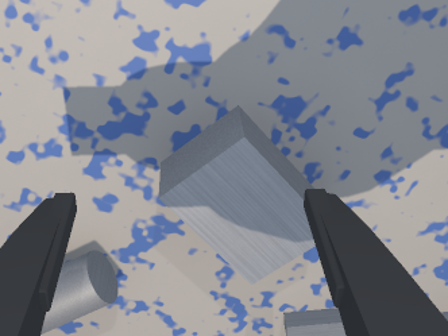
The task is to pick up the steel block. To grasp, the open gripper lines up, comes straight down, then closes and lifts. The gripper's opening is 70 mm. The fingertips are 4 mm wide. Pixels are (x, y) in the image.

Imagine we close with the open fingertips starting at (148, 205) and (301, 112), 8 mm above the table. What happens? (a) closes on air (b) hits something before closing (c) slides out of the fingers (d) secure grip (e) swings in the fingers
d
